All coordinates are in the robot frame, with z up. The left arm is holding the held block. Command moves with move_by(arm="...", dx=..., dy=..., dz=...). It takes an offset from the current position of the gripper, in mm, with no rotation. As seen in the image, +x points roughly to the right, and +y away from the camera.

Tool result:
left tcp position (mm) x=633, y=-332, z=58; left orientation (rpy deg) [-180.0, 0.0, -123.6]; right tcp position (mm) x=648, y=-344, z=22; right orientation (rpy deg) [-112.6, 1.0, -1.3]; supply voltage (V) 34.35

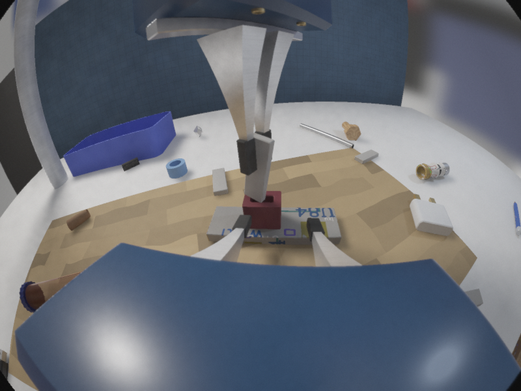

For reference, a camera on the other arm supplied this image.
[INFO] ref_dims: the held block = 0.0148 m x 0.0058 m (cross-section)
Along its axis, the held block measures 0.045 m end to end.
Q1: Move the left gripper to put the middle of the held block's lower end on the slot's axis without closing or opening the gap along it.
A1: move_by(arm="left", dx=6, dy=0, dz=0)
